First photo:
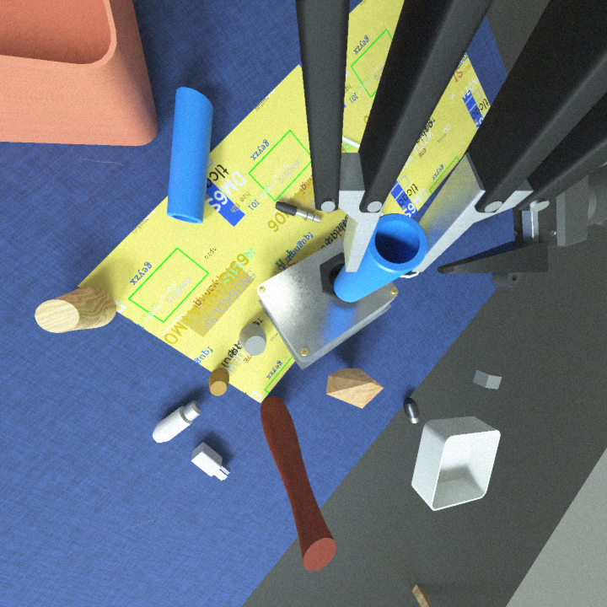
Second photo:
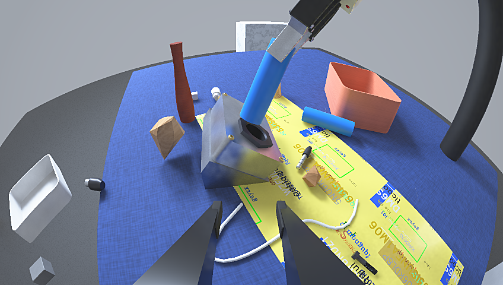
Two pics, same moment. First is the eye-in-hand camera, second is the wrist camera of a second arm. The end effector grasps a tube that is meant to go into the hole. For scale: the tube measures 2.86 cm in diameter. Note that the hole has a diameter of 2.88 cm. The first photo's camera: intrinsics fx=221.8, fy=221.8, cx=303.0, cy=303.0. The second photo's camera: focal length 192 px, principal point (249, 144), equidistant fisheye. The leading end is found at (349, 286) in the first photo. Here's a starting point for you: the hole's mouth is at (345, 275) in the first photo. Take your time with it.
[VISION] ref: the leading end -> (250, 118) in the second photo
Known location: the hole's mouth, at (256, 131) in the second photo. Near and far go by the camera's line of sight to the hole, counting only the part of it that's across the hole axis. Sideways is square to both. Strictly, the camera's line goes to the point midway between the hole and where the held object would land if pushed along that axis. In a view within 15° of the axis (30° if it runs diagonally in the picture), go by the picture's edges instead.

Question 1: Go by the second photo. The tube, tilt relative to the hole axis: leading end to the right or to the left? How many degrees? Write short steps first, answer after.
Leading end at (250, 118)
50 mm back along its center line: (267, 80)
If it were straight, that would be at (276, 86)
The difference has a component of 10.9 px to the left
At about 0.89 px/mm, that's 10.9 / 0.89 = 12.2 mm
Its back end leans asin(12.2 / 50) = 14° that way, so its leading end points to the right
Final answer: 14 deg right
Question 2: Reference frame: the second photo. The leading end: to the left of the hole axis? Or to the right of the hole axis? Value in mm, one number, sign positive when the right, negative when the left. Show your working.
Leading end at (250, 118), hole at (256, 131)
Gap along the axis ≈ 8.3 mm
Pushed straight in, it lands at (246, 123)
Its miss has a component of 12.5 px to the left
Scale that way ≈ 0.82 px/mm
Offset = 12.5 / 0.82 = 15.2 mm
Final answer: -15.2
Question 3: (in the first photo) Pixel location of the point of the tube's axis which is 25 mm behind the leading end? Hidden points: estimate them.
(357, 279)
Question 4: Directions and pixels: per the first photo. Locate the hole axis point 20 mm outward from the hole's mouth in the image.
(349, 264)
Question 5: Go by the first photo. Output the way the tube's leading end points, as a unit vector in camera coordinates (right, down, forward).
[-0.01, 0.13, 0.99]
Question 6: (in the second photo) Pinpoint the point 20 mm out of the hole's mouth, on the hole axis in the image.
(266, 119)
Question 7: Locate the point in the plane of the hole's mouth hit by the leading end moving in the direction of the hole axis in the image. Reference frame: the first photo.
(348, 290)
